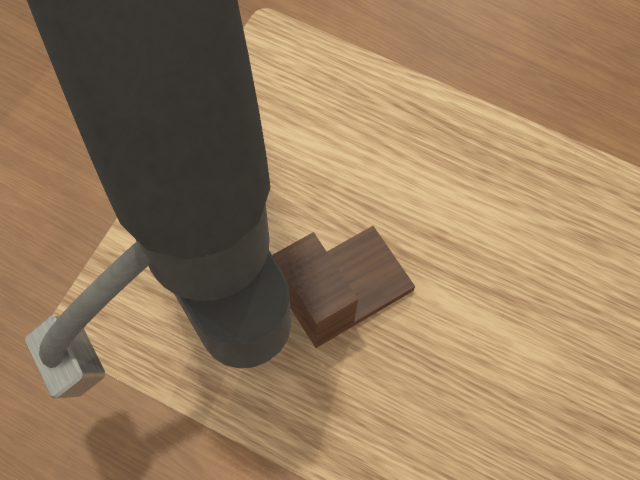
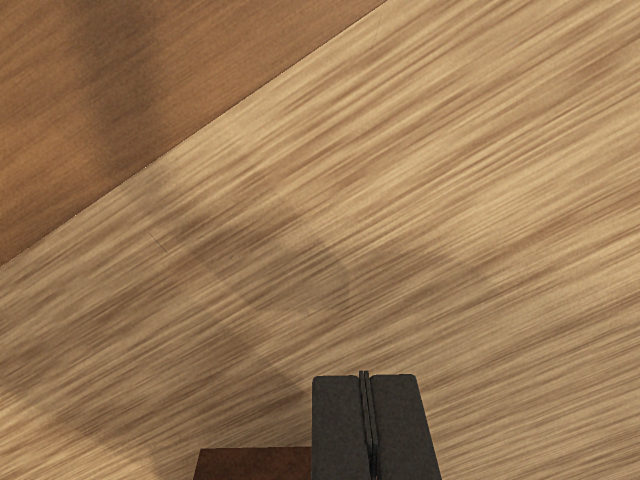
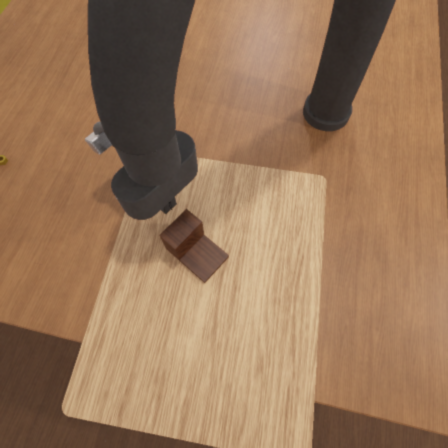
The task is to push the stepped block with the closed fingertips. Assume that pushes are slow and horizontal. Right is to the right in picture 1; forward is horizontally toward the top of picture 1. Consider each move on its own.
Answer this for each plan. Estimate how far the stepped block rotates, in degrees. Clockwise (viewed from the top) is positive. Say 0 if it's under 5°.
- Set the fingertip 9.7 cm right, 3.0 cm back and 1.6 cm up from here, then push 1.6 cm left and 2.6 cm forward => 0
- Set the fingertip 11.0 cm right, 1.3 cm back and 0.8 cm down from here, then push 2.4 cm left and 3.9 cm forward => -39
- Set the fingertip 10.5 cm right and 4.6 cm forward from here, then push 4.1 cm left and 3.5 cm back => 0
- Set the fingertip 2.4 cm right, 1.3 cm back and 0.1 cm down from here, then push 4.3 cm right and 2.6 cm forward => 0
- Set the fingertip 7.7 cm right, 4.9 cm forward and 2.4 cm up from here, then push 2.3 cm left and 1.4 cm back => -18
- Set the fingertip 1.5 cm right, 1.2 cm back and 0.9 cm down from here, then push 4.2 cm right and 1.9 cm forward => 0
